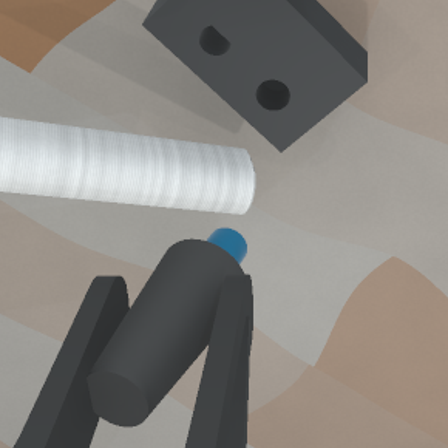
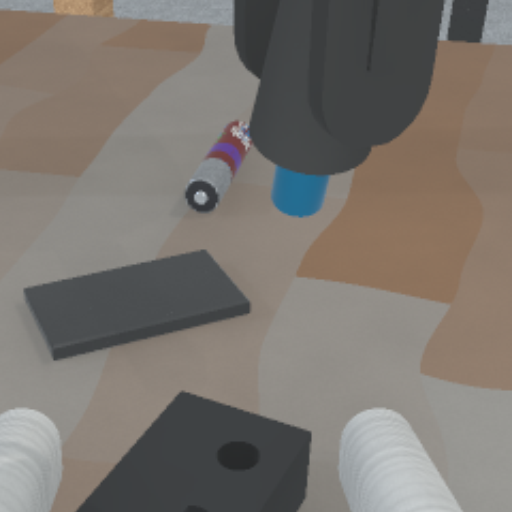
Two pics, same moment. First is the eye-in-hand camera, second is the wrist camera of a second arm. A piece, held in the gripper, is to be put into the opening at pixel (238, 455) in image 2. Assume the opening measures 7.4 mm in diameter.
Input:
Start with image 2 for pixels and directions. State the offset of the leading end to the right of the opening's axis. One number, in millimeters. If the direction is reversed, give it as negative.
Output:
7.0
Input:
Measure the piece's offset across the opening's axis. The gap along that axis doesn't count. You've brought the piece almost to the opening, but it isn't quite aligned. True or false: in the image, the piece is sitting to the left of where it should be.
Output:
False
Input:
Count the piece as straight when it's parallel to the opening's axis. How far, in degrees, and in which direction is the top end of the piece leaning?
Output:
6.1° to the right
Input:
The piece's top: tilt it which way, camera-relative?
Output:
Away from the camera.
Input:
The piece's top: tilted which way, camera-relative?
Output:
Toward the camera.
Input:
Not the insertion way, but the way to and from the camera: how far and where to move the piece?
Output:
0.7 mm farther from the camera
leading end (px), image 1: (229, 244)
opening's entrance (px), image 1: (273, 95)
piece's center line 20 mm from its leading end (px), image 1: (176, 315)
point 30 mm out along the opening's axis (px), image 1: (258, 165)
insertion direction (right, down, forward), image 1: [-0.02, -0.48, 0.88]
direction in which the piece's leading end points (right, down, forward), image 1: [0.25, -0.45, 0.86]
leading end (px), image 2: (296, 199)
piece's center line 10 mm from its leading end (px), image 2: (310, 134)
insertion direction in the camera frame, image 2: [0.02, 0.74, 0.67]
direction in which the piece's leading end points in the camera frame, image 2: [-0.07, 0.55, 0.84]
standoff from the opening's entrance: 46.6 mm
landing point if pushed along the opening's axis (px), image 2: (280, 460)
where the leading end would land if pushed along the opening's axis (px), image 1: (258, 120)
